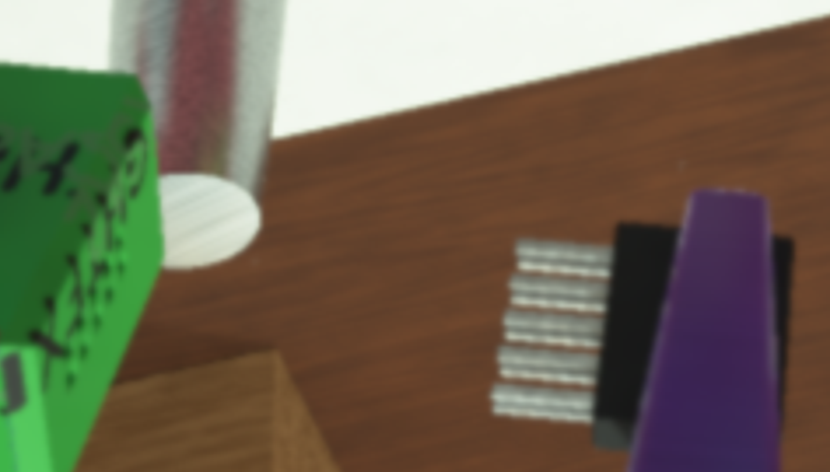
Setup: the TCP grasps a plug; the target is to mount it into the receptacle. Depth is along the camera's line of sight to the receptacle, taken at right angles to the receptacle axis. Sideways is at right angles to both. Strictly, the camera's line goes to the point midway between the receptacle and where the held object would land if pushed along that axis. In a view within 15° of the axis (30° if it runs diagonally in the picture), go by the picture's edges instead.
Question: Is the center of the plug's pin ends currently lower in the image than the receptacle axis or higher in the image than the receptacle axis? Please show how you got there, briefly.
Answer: Tip at (506, 323), receptacle at (96, 306)
Gap along the axis ≈ 29.0 mm
Pushed straight in, it lands at (90, 285)
Its miss has a component of 20.5 px toward the top of the picture
Scale that way ≈ 15.32 px/mm
Offset = 20.5 / 15.32 = 1.3 mm
So: Higher
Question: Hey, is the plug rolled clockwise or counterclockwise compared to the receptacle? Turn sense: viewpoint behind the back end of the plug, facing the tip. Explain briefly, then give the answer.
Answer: Across its tip, its midline runs from (493, 403) to (518, 248)
Matched to the receptacle, that would run from (492, 386) to (518, 265)
So it's rolled about 22° counterclockwise
So: Counterclockwise
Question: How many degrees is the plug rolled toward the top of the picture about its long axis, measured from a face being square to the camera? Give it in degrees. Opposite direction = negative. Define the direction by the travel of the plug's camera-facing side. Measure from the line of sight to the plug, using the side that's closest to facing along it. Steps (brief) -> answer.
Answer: Across its tip, its midline runs from (493, 403) to (518, 248)
Square to the camera, that would run from (495, 408) to (516, 241)
So it's rolled about 20° toward the top of the picture
So: 20
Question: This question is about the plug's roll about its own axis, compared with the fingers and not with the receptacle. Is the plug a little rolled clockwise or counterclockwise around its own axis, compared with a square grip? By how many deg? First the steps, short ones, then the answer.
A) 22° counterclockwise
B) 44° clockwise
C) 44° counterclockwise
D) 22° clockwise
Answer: Across its tip, its midline runs from (493, 403) to (518, 248)
Square in the fingers, that would run from (492, 386) to (518, 265)
So it's rolled about 22° counterclockwise
So: A
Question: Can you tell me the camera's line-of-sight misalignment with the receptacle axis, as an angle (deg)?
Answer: 73°
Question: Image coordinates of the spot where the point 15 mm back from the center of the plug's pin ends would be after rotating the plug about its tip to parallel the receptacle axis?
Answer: (722, 343)
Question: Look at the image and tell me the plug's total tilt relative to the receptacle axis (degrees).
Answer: 0°
